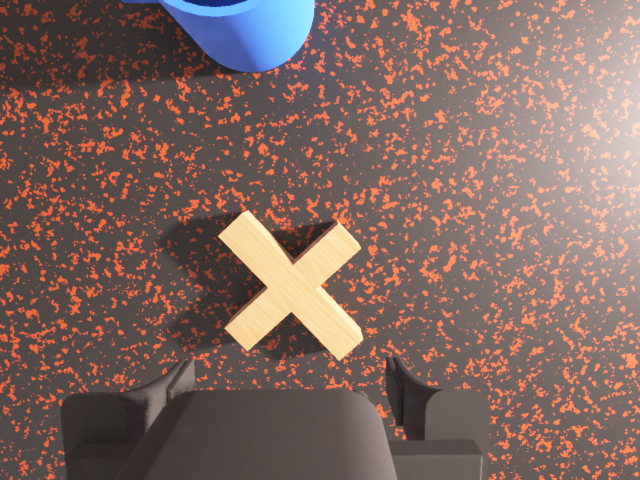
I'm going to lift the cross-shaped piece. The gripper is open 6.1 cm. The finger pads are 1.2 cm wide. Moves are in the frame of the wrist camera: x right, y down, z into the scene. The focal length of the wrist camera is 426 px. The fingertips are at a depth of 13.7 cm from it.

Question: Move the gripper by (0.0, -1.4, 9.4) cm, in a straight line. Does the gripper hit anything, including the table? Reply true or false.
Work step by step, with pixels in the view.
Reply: Path of the gripper's tip: (290, 374) to (302, 294)
Height above the table: 14.1 cm to 4.7 cm
Nothing is in the way.
Answer: false
